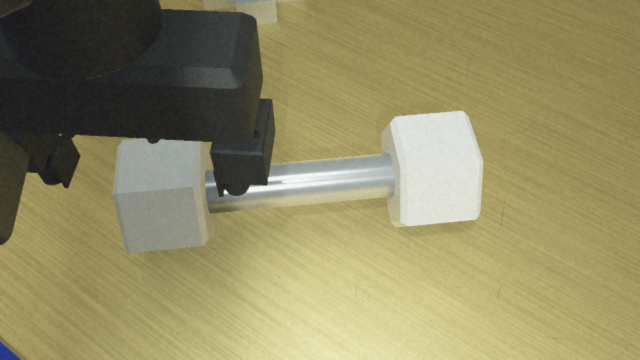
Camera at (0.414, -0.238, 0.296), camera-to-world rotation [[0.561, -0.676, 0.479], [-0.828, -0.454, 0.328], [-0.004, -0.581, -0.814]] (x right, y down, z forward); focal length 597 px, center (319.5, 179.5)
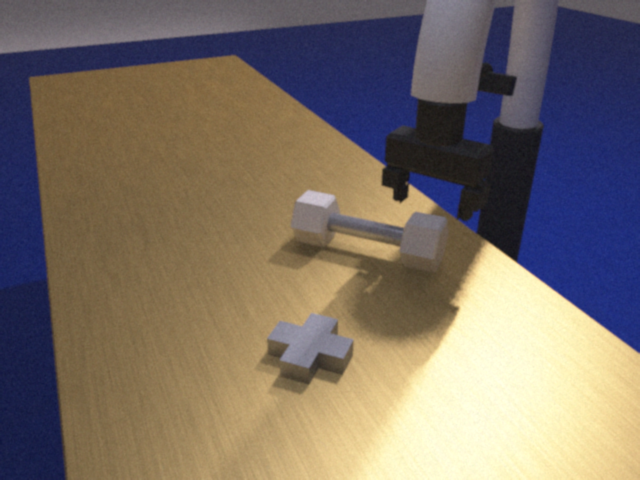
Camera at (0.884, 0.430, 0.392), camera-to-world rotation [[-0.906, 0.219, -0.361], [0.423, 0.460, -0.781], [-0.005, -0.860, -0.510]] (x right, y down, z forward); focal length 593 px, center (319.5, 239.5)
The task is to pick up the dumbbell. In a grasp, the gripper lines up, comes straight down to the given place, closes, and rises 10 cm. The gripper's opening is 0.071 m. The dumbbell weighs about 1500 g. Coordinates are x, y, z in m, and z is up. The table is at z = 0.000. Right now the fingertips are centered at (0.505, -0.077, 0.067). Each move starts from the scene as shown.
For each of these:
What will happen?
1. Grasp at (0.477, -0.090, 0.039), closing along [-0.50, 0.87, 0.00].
The fingers miss it, and close on air.
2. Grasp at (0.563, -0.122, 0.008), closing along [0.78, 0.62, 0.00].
It's held firmly, and lifts cleanly.
